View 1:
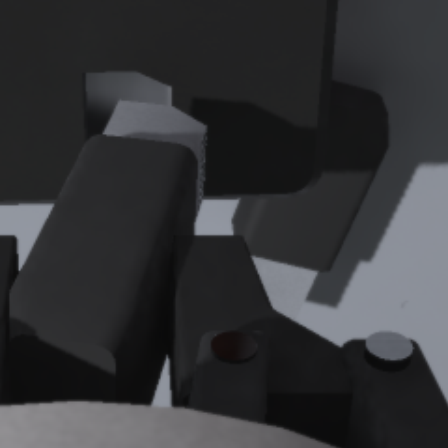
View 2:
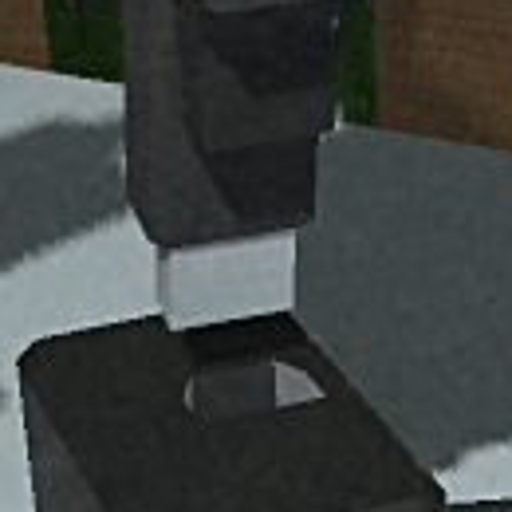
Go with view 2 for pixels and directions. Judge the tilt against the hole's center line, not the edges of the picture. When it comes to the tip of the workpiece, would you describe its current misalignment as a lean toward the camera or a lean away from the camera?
Away

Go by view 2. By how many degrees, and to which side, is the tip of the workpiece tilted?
4.4° to the left

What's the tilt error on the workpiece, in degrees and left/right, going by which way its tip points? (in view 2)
4.4° left

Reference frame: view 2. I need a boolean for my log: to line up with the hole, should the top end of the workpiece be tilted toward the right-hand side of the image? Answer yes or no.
no

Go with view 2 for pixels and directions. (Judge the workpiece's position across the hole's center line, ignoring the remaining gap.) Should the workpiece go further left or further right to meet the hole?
right

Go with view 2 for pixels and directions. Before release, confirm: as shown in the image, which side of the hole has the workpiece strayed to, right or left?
Left

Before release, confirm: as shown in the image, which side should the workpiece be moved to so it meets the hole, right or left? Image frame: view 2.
Right

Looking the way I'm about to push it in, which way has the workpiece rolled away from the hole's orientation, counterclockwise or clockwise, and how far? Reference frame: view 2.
Clockwise, 1.7°.

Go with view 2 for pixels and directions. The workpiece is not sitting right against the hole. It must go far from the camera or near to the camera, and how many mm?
Near to the camera, by 4.0 mm.

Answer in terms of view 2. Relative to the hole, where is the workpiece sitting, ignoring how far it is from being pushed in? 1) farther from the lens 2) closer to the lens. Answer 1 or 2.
1
